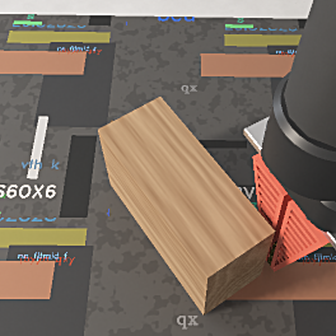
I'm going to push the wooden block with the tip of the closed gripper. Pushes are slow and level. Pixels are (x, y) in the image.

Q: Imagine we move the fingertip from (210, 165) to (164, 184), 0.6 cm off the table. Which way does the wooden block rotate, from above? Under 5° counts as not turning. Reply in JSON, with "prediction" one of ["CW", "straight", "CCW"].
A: {"prediction": "CCW"}
